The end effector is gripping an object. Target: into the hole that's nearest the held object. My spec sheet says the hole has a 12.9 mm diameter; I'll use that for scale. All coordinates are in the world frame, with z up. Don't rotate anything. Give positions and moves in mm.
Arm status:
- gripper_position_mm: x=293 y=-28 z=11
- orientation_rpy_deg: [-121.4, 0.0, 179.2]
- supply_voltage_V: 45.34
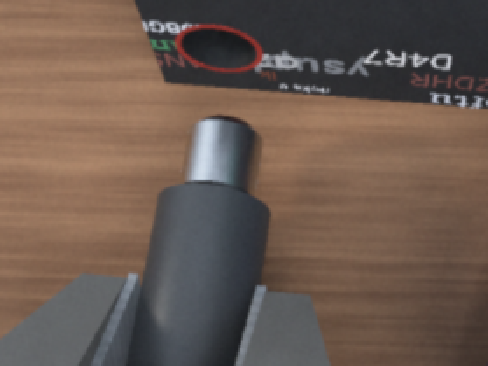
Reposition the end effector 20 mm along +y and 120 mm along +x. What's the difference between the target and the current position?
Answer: x=120 y=20 z=0
